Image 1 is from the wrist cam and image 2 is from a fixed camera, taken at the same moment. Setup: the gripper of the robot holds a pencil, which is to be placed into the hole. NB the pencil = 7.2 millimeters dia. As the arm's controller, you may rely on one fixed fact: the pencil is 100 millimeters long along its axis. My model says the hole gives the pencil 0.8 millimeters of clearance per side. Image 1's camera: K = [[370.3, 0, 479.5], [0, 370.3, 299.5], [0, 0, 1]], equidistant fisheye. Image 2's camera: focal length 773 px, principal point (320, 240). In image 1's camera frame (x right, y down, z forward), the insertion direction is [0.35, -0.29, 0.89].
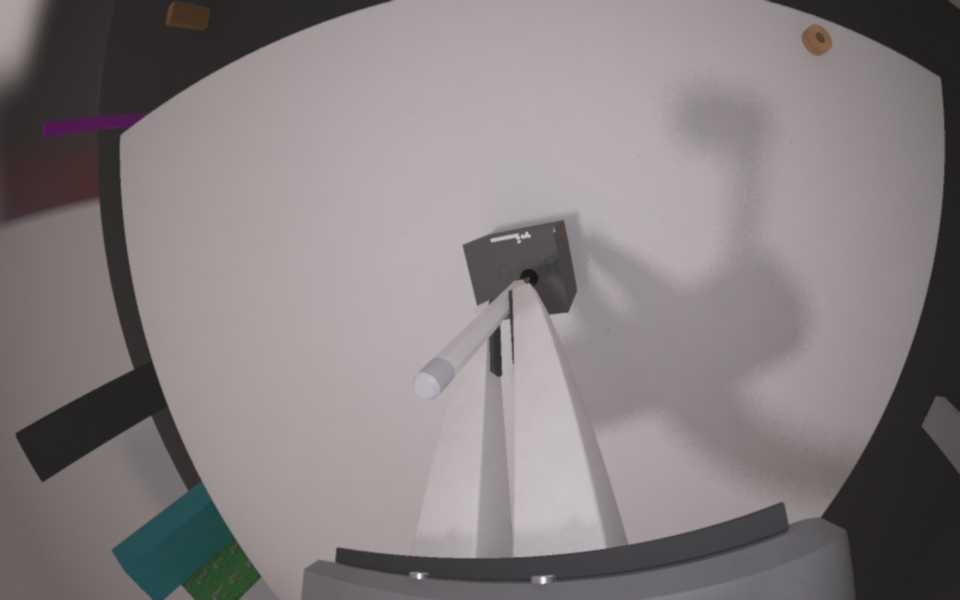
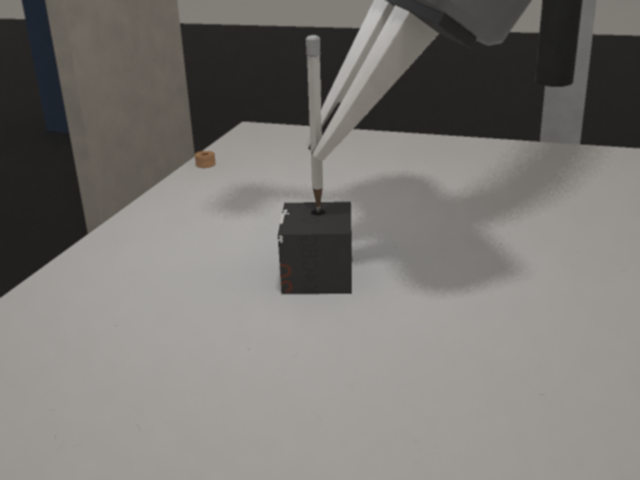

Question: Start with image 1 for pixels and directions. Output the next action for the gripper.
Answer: It's lined up and straight, so push it straight in.
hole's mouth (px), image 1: (529, 278)
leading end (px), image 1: (528, 278)
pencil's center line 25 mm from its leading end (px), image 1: (514, 293)
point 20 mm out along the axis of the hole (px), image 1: (518, 289)
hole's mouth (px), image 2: (318, 212)
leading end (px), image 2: (318, 212)
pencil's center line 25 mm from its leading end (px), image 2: (317, 171)
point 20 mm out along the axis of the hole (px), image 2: (317, 180)
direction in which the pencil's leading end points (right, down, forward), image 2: [0.03, 0.90, 0.44]
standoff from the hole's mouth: 0.2 mm
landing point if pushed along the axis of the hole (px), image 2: (318, 212)
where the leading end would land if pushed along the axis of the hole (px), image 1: (528, 278)
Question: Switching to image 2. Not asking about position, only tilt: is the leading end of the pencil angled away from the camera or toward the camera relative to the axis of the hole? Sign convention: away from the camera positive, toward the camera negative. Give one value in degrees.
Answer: 0
